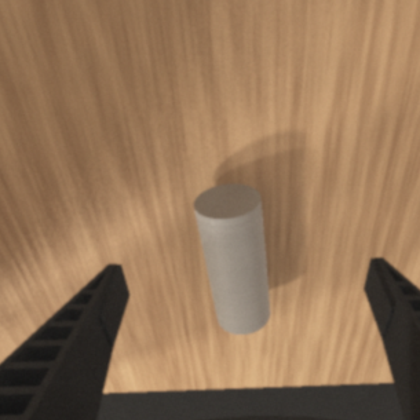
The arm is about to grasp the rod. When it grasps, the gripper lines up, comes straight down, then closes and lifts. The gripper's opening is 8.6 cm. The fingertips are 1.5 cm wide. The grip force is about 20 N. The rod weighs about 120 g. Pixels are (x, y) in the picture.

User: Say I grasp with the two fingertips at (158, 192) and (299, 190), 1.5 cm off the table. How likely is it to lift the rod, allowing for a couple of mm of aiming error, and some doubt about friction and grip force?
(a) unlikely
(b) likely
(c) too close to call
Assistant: b
